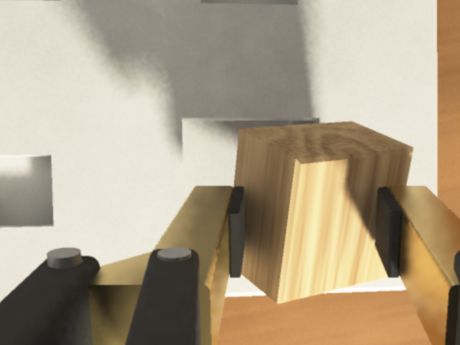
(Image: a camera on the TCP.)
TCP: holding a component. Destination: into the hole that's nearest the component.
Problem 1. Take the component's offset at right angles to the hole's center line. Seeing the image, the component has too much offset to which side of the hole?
The right
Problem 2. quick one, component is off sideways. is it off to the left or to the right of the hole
to the right
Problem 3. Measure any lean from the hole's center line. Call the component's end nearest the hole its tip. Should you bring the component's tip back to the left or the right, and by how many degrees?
The right, 27°
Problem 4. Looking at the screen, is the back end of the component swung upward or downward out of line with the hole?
downward
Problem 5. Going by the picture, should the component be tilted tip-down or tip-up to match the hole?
tip-down
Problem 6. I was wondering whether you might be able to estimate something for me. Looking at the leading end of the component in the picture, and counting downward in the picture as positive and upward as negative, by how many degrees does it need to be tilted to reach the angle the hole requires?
+19°
